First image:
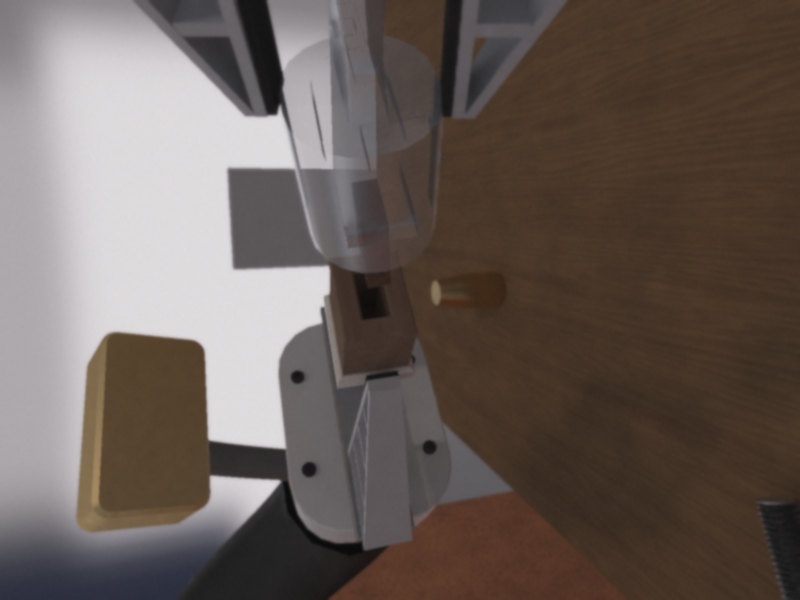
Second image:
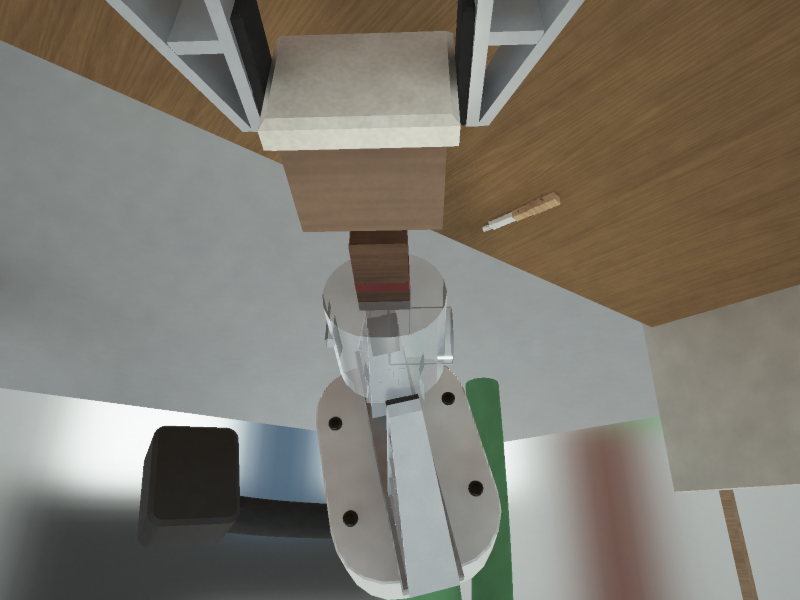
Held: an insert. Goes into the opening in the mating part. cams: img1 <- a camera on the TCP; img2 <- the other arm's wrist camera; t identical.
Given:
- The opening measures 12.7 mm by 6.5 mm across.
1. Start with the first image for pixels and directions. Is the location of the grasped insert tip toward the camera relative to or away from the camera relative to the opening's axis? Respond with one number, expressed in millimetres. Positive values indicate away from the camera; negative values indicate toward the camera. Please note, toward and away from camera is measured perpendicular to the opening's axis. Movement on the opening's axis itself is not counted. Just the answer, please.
-0.1
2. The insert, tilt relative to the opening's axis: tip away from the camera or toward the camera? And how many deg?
1° away
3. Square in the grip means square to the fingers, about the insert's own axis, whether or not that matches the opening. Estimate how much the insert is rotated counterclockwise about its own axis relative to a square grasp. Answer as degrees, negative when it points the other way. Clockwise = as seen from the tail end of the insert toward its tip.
13
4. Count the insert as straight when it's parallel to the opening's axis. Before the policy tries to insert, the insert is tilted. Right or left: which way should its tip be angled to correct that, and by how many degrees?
Left, 6 degrees
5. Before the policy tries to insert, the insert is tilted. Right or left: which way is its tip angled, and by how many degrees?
Right, 6 degrees
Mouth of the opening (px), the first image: x=372, y=293
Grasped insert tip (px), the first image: x=374, y=266
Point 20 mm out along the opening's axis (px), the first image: x=377, y=240
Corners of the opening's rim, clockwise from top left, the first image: x=353, y=272, x=380, y=269, x=391, y=314, x=363, y=318
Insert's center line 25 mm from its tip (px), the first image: x=368, y=185
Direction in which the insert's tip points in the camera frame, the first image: [0.01, 0.51, 0.86]
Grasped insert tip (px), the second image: x=377, y=235
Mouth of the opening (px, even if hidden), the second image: x=374, y=194
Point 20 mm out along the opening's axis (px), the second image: x=381, y=261
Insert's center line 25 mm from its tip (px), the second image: x=386, y=313
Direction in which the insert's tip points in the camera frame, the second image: [-0.05, -0.61, -0.79]
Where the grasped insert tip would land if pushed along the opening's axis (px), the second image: x=373, y=194
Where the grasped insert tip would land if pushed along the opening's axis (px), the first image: x=371, y=293
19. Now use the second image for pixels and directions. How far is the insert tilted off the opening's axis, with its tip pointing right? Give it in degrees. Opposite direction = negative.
0
